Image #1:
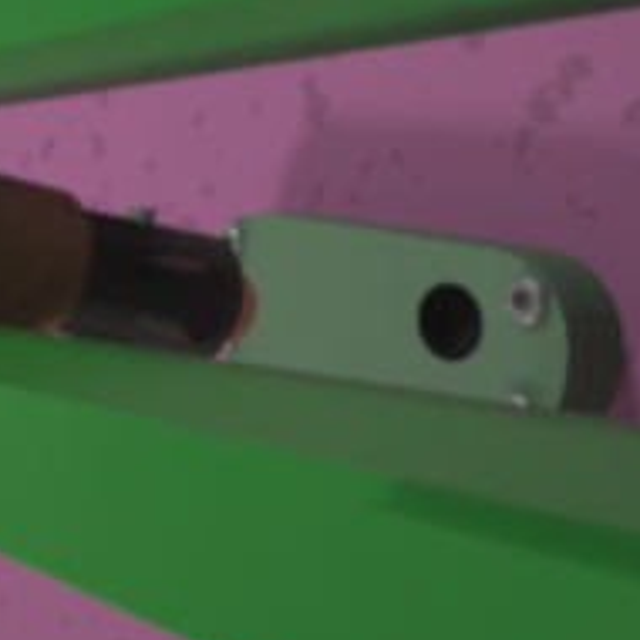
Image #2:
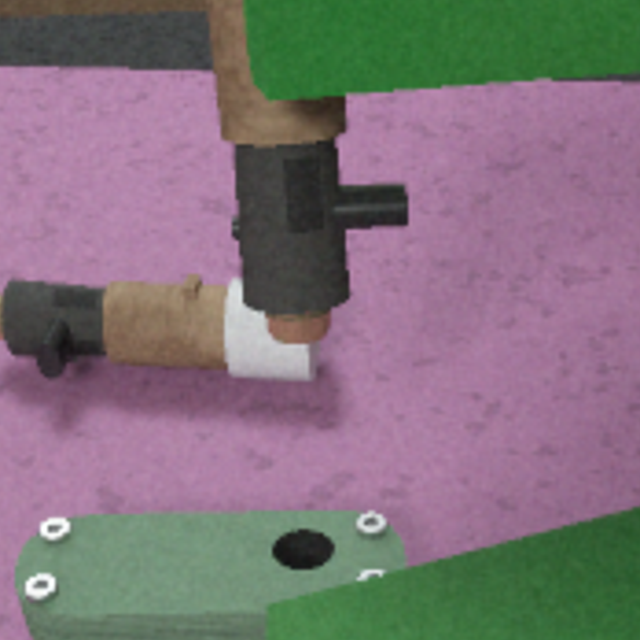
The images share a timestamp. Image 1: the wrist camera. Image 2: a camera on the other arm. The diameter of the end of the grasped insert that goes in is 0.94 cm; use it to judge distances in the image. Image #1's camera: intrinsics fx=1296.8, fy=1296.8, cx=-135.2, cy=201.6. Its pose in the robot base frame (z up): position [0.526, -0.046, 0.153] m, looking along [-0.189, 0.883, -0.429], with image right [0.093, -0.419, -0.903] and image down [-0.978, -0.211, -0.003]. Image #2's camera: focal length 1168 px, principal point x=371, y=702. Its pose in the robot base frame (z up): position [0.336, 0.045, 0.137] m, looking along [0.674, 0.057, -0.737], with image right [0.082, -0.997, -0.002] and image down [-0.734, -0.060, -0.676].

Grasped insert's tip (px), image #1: x=233, y=308
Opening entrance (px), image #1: x=449, y=322
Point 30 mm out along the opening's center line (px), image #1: x=273, y=331
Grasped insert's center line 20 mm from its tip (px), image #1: x=95, y=276
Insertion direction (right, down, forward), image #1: [0.90, 0.00, 0.43]
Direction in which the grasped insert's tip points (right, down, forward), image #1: [0.89, 0.21, 0.41]
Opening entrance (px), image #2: x=303, y=549
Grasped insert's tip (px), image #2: x=299, y=335
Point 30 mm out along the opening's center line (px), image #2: x=294, y=392
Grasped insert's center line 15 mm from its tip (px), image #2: x=291, y=226
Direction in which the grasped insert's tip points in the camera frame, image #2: [0.04, 0.81, 0.58]
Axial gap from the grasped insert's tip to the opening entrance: 37.5 mm
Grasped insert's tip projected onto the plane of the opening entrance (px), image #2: x=309, y=537
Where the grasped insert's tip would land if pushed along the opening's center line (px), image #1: x=458, y=299

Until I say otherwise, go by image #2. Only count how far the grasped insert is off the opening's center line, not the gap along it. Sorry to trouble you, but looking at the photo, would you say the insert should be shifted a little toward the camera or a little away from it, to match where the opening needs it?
toward

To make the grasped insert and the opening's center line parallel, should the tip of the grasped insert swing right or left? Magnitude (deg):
1° left

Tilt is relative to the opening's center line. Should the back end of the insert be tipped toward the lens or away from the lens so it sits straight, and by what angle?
Toward the lens, 12°

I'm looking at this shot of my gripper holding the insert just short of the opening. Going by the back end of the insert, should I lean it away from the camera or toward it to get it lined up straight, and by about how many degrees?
Toward the camera, 12°

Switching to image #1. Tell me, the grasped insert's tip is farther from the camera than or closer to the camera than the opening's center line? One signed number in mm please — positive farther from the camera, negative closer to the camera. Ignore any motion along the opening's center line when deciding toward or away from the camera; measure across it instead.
-1.8

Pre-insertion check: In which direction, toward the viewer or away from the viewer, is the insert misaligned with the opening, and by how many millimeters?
Toward the viewer, 1.8 mm
